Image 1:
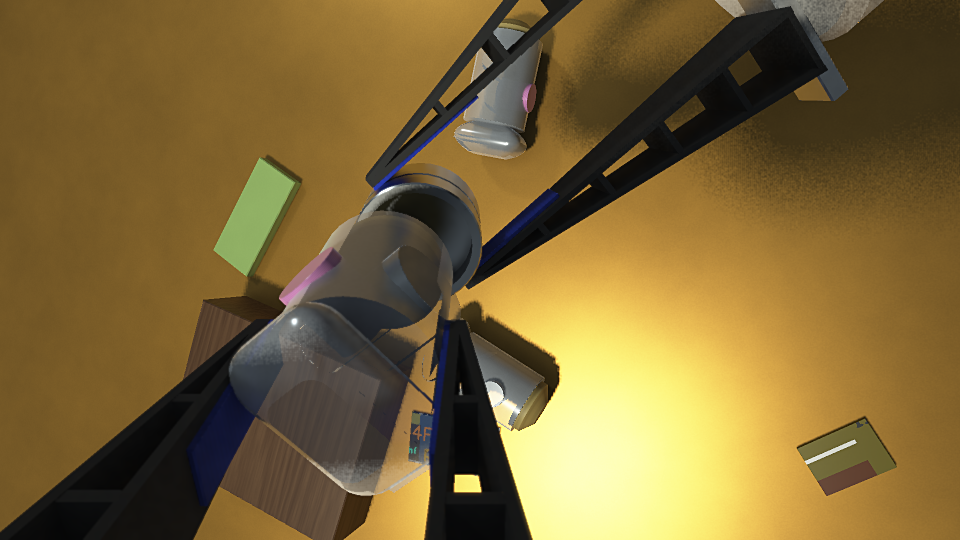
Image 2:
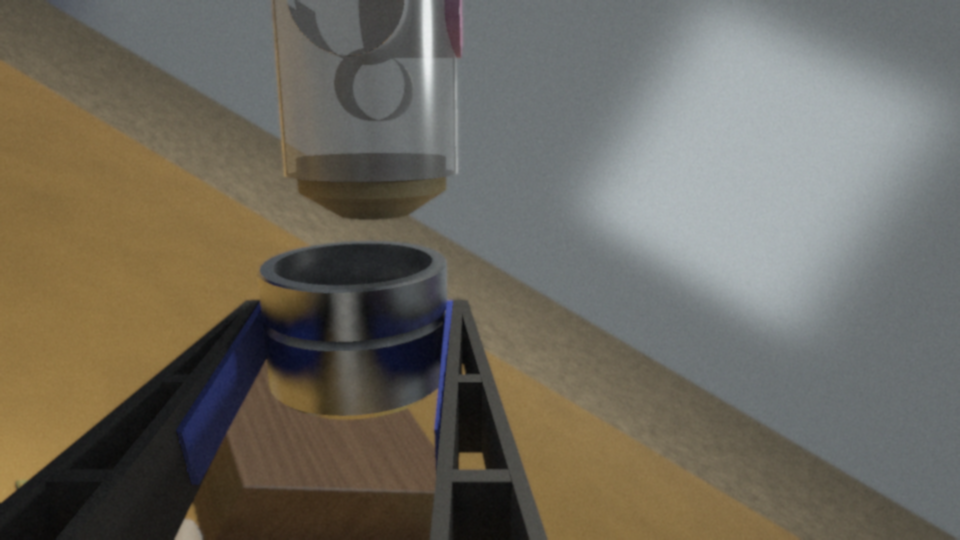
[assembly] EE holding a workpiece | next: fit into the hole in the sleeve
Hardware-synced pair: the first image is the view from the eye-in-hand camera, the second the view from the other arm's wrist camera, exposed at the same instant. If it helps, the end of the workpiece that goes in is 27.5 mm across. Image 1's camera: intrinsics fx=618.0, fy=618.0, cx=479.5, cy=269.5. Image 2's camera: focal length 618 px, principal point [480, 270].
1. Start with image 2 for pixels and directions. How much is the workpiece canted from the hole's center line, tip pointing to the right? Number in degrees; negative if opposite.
0
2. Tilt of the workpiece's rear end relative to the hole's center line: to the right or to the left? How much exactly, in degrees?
0°
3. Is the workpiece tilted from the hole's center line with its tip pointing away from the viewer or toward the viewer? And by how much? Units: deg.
2° toward
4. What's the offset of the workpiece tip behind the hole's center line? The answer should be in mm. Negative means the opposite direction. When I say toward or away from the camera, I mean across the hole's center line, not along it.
+4.5
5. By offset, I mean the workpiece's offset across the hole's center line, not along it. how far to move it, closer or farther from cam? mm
closer, 4.5 mm
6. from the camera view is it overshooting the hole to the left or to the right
to the right
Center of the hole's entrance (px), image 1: [417, 246]
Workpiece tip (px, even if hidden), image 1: [391, 260]
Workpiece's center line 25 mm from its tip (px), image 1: [375, 306]
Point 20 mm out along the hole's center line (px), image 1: [411, 276]
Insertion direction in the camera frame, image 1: [-0.03, -0.39, 0.92]
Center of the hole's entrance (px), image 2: [354, 261]
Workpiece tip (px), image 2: [374, 214]
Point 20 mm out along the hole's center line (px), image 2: [348, 152]
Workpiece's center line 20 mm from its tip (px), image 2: [370, 105]
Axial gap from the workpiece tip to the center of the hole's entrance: 7.9 mm
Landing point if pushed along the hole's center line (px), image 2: [376, 254]
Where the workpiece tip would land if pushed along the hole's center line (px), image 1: [394, 249]
